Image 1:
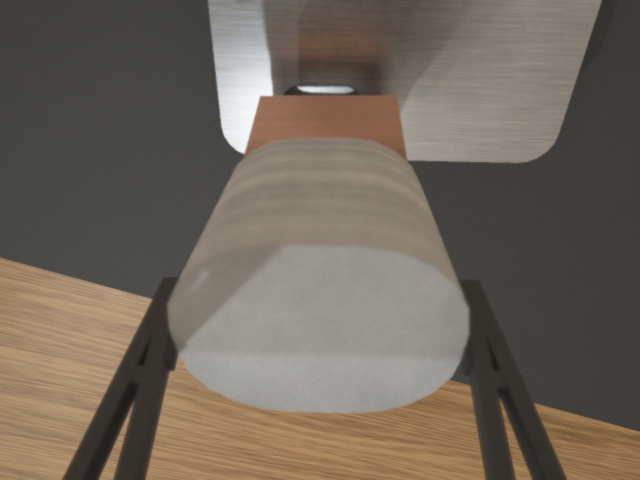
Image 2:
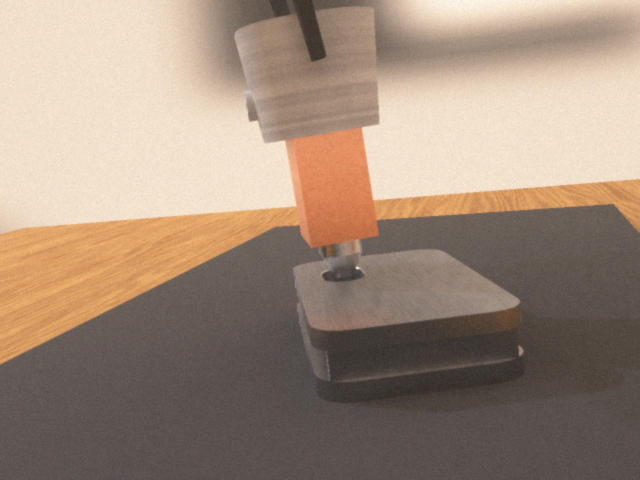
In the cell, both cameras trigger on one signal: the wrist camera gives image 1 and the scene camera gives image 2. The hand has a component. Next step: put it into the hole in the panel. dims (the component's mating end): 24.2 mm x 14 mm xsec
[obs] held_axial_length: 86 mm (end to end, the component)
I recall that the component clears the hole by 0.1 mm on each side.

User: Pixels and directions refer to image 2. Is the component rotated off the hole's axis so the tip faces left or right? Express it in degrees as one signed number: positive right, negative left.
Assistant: 3.6
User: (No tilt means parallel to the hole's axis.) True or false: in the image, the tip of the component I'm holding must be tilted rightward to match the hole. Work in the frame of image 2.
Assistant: False
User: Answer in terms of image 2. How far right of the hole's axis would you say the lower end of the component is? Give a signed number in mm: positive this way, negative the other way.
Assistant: 0.3
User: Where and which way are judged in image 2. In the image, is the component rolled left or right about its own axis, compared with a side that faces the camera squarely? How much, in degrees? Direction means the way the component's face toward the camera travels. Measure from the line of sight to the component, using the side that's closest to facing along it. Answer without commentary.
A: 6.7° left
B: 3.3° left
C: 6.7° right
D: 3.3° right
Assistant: C
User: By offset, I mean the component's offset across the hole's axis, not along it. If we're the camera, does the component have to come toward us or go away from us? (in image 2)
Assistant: away from us
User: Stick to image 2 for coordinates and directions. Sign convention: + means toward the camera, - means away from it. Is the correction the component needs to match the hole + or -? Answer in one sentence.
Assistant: The correction is -.
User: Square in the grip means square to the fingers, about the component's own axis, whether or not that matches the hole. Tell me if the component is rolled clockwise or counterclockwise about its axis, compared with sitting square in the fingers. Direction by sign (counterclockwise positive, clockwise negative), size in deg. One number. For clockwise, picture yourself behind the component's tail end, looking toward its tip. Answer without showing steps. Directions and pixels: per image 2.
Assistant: 0.0
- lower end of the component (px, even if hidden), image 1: [329, 109]
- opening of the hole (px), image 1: [321, 108]
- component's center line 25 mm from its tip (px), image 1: [327, 154]
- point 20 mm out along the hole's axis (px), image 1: [320, 139]
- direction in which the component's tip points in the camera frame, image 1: [0.04, -0.66, 0.75]
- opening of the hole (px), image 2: [343, 274]
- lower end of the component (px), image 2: [344, 274]
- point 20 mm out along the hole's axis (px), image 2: [337, 218]
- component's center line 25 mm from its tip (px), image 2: [332, 204]
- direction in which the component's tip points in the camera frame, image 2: [0.16, 0.98, 0.14]
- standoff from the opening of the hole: 0.4 mm
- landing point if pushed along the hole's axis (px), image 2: [344, 275]
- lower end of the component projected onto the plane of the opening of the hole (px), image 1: [329, 108]
